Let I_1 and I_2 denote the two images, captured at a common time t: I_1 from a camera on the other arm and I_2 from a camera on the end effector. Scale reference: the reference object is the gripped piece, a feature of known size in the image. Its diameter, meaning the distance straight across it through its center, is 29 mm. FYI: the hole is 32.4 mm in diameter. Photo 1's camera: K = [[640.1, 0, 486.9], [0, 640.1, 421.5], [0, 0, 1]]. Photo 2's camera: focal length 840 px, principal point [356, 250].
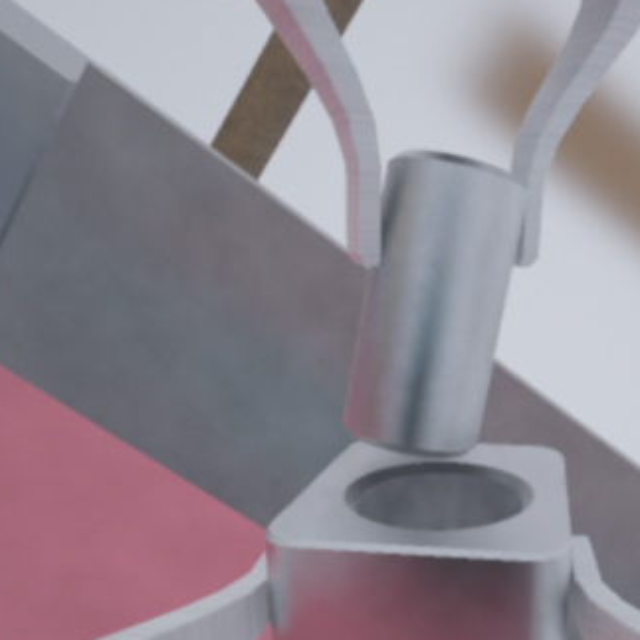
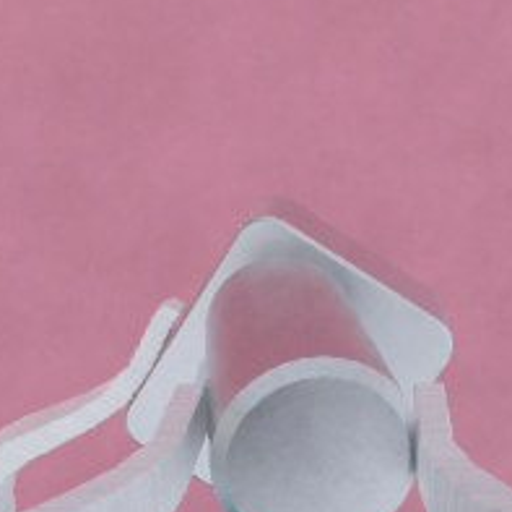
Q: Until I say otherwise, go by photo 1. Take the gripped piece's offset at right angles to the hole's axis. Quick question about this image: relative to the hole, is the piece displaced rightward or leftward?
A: It's displaced leftward.

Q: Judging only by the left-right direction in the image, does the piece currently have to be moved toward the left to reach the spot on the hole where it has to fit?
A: No

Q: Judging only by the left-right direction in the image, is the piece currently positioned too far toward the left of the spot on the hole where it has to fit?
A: Yes

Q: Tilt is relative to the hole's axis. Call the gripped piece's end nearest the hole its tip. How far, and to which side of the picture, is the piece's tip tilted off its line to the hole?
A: 11° to the left

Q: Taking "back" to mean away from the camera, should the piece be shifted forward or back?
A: forward

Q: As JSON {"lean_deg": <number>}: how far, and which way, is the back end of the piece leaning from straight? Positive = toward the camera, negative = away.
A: {"lean_deg": -5}

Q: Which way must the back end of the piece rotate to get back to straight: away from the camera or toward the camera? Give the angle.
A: Toward the camera, 5°

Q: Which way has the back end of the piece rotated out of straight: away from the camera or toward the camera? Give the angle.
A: Away from the camera, 5°
